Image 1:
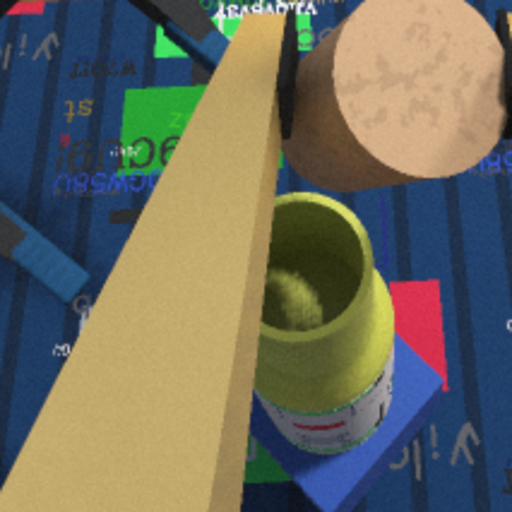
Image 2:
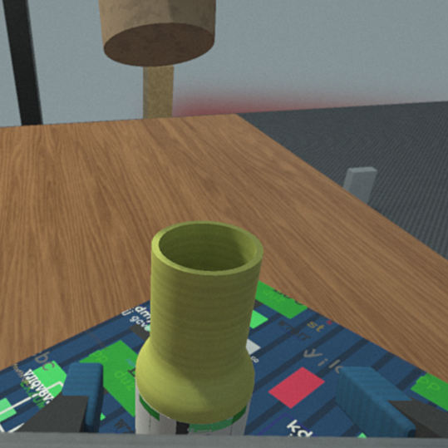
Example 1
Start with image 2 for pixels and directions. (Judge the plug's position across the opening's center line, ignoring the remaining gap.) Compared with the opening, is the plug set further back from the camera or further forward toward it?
Further back
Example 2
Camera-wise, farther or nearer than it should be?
Farther
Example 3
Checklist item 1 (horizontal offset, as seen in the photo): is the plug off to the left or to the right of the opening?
Left
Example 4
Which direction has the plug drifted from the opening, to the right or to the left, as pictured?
It has drifted to the left.
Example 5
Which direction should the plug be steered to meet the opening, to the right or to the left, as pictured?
It should be steered to the right.
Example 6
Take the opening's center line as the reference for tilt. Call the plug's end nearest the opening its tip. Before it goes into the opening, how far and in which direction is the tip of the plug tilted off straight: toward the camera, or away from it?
26.2° toward the camera
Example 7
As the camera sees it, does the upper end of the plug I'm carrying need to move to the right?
Yes
